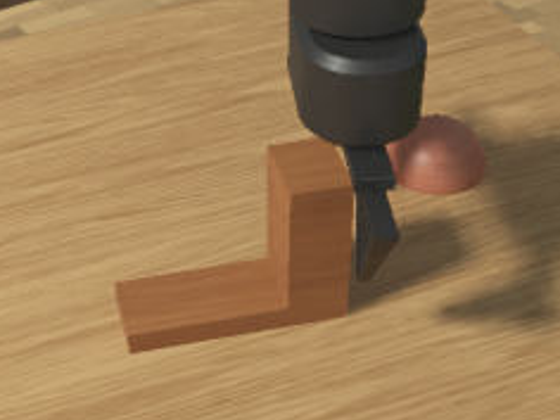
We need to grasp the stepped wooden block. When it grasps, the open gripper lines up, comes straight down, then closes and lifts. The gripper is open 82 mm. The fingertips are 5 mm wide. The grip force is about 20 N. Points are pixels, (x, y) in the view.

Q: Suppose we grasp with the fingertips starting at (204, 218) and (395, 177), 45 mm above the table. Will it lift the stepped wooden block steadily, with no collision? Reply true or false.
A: true
